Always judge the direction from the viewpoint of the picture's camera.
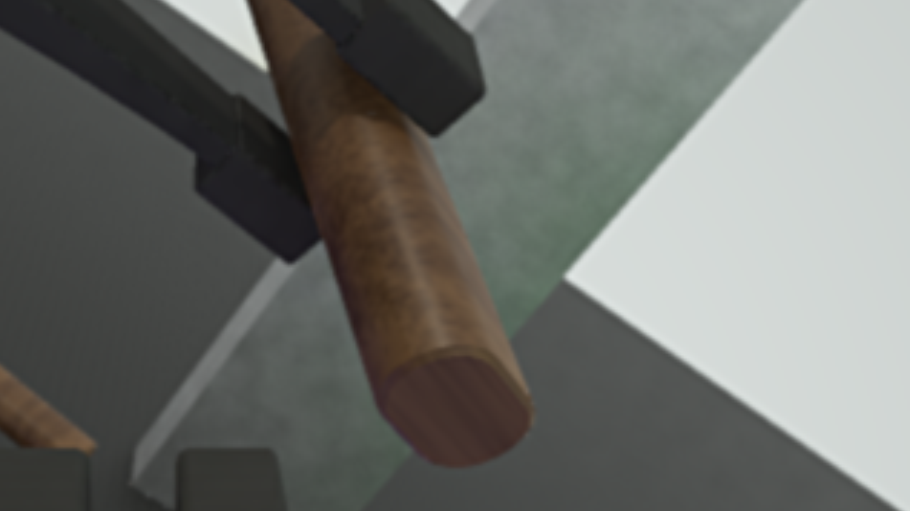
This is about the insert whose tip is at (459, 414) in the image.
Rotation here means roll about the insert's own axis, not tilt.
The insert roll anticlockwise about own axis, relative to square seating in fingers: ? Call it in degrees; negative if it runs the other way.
-14.2
